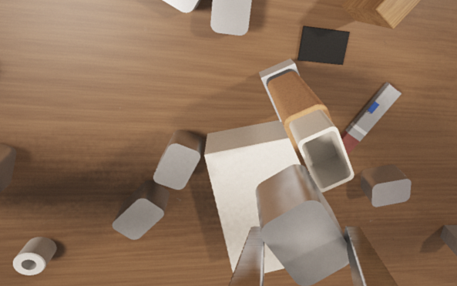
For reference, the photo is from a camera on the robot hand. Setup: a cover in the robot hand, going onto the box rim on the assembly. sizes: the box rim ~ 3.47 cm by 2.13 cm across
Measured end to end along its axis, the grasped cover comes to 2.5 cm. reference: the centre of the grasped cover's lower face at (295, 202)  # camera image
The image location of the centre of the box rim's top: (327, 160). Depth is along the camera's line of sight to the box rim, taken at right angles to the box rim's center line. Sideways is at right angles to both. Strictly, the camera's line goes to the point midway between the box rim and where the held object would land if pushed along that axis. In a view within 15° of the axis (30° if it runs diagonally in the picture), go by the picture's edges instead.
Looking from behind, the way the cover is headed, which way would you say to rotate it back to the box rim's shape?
Clockwise.
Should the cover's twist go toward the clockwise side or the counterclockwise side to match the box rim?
clockwise
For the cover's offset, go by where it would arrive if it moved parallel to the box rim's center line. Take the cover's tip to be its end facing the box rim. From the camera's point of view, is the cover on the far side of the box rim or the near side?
The far side
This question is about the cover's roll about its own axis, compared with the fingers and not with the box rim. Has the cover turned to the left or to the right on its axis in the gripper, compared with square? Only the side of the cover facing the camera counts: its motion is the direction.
Left
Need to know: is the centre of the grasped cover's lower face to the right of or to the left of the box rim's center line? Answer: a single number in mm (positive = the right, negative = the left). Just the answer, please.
-23.4
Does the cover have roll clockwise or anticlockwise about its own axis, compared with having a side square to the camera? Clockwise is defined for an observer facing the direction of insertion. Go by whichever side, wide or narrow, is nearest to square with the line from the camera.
Anticlockwise
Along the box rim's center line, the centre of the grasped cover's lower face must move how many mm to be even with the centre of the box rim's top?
6.3 mm
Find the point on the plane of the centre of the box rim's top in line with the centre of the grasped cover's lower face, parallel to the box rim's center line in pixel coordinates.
(292, 194)
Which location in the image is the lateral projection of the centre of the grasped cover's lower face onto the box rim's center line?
(331, 168)
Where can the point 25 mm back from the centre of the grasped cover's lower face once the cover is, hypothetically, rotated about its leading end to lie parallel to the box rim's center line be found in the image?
(308, 245)
